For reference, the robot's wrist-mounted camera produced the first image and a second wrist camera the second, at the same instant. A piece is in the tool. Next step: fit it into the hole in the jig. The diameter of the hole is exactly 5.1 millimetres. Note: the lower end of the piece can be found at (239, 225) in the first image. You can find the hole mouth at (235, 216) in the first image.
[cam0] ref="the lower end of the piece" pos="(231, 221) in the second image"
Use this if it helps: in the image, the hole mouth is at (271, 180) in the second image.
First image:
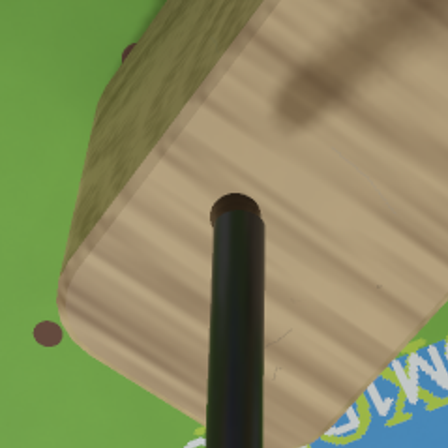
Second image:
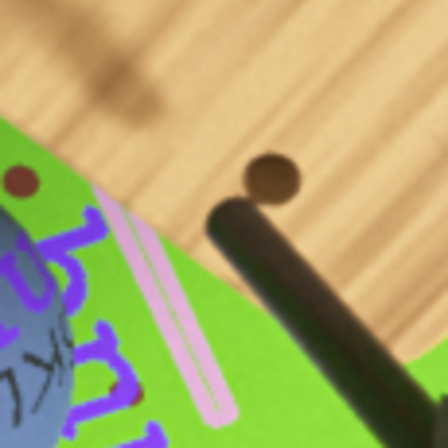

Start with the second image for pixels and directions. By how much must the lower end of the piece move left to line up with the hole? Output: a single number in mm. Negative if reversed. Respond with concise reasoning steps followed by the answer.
Tip at (231, 221), hole at (271, 180)
Gap along the axis ≈ 9.5 mm
Pushed straight in, it lands at (231, 173)
Its miss has a component of 40.0 px left
Scale that way ≈ 12.01 px/mm
Offset = 40.0 / 12.01 = 3.3 mm
Final answer: -3.3
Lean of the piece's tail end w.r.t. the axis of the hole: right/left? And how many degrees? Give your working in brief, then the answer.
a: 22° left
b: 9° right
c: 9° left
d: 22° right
Tip at (231, 221)
30 mm back along its center line: (400, 414)
If it were straight, that would be at (229, 416)
The difference has a component of 172.8 px right
At about 15.21 px/mm, that's 172.8 / 15.21 = 11.4 mm
Its tail end leans asin(11.4 / 30) = 22° that way, so its tip points left
Final answer: d
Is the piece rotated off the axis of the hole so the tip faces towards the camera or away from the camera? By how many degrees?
towards, 3°
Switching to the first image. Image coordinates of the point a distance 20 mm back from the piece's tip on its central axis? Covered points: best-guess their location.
(235, 401)
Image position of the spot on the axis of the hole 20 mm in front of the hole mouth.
(235, 312)
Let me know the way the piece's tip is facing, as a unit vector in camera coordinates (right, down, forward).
[0.02, -0.82, 0.57]
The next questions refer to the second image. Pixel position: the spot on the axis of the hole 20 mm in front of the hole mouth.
(276, 288)
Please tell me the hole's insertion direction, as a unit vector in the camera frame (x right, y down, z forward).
[-0.11, -0.46, 0.88]
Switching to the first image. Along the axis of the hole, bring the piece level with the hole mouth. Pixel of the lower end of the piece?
(239, 184)
